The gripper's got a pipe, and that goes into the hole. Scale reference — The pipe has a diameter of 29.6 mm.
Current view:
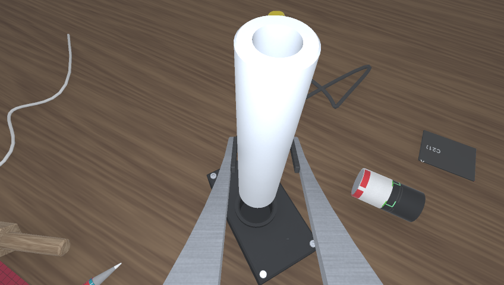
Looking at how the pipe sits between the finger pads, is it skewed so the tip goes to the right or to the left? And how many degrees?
Left, 2°

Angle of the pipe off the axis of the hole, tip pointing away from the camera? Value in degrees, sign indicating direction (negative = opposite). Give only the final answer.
0

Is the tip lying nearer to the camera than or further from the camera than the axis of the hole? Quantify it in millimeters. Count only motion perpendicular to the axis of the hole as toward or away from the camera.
Nearer, 1.0 mm

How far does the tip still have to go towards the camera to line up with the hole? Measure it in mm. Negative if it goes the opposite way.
-1.0

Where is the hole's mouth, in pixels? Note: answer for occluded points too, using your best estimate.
(256, 204)

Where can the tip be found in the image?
(257, 189)

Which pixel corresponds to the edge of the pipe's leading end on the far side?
(259, 172)

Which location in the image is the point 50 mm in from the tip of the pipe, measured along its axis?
(261, 160)

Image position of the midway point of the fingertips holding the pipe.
(263, 139)

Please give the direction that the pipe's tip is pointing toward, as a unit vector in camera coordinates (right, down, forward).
[-0.03, 0.52, 0.86]

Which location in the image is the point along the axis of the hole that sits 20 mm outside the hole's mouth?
(256, 197)

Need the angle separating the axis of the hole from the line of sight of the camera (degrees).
18°

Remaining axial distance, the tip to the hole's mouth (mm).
Can't tell exactly from this far: probably 29 to 55 mm. A closer look would settle it.

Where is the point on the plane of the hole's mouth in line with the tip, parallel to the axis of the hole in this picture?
(256, 206)

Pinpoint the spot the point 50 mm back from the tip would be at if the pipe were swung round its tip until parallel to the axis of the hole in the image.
(260, 160)

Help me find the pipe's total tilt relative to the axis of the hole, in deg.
1°
